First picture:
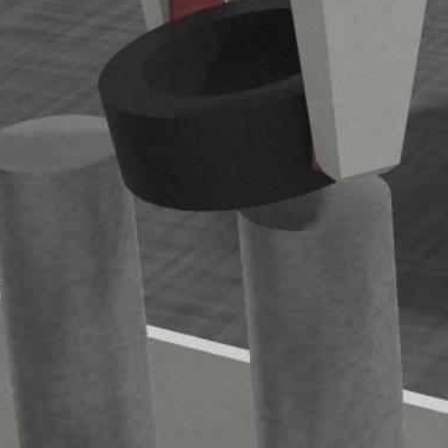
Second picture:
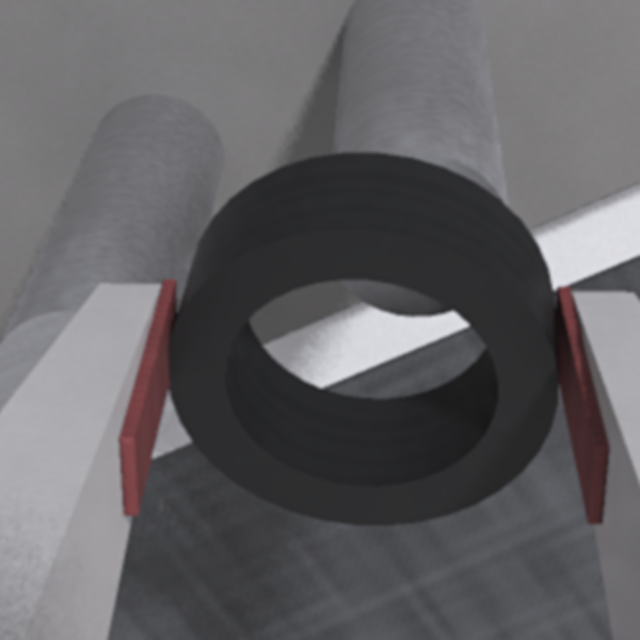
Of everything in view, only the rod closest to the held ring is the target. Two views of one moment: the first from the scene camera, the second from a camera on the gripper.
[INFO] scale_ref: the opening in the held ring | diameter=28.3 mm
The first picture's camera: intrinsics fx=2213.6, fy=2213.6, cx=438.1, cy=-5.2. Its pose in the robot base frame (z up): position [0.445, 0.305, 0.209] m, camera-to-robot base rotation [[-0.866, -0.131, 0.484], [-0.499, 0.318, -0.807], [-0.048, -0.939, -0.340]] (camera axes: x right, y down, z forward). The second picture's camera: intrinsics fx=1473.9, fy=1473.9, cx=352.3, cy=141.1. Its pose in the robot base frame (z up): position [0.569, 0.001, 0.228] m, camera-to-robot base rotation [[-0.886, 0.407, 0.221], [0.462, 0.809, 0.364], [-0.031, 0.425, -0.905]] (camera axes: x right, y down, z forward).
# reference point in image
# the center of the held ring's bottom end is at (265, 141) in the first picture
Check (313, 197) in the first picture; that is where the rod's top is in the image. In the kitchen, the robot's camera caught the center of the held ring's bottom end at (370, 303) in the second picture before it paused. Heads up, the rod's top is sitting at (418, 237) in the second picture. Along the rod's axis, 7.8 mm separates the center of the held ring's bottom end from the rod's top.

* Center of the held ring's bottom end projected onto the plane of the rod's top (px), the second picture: (371, 267)

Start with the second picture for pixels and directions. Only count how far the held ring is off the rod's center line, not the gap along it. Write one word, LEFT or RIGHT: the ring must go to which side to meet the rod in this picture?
RIGHT
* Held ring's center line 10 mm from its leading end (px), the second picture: (363, 363)
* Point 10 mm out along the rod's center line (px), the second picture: (418, 282)

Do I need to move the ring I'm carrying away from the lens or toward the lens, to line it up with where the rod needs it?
I need to move it toward the lens.
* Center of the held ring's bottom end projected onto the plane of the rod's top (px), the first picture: (269, 192)
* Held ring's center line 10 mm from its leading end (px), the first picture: (249, 76)

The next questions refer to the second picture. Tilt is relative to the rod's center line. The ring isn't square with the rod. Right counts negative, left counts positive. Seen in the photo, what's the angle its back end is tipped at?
3°

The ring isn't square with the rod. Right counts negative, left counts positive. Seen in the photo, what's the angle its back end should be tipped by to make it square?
-3°

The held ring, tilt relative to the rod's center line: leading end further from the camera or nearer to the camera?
Nearer

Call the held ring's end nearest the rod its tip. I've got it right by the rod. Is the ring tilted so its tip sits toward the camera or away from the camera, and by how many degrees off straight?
Tip toward the camera, 8°

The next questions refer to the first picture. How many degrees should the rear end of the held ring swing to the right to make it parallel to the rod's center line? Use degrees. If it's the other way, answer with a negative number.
8

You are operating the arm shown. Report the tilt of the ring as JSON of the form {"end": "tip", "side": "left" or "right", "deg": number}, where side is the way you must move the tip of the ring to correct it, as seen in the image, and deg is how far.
{"end": "tip", "side": "left", "deg": 8}

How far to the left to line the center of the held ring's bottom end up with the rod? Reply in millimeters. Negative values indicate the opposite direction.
-6.0
